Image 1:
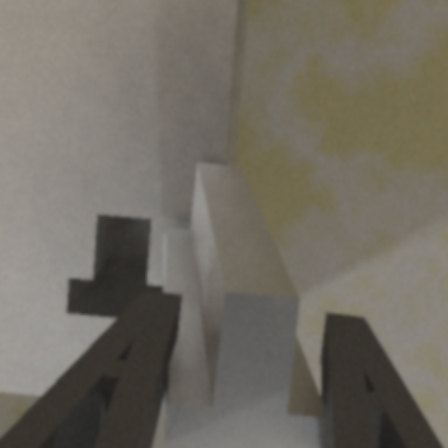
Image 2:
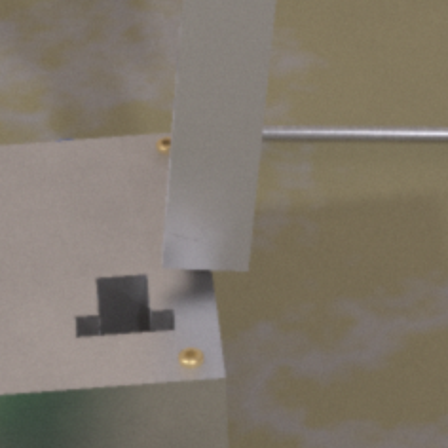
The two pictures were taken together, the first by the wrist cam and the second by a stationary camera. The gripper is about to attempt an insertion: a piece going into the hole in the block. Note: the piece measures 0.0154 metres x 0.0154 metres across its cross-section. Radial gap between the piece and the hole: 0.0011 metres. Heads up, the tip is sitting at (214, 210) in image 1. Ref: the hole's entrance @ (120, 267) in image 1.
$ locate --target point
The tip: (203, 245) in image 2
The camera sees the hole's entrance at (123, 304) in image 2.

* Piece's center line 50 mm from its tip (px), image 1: (233, 288)
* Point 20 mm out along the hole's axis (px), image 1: (101, 297)
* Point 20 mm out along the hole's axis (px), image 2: (117, 211)
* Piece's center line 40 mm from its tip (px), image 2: (220, 54)
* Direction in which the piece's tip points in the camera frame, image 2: [-0.06, 0.81, 0.58]
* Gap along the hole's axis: 3 mm
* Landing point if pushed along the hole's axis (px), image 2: (204, 260)
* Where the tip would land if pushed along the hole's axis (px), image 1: (215, 206)

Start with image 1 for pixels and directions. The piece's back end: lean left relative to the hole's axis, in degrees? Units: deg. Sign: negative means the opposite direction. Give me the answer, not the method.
-7

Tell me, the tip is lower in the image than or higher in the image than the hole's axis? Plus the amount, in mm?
Higher, 11 mm

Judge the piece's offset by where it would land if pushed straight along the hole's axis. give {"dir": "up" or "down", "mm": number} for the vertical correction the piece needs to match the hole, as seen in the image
{"dir": "down", "mm": 11}

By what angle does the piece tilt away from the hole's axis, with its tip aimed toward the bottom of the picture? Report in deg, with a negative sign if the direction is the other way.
-1

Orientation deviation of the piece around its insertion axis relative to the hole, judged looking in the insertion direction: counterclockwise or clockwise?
clockwise

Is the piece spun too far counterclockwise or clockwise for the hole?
Clockwise

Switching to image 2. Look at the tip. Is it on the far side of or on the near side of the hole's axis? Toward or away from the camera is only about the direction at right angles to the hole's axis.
Far side
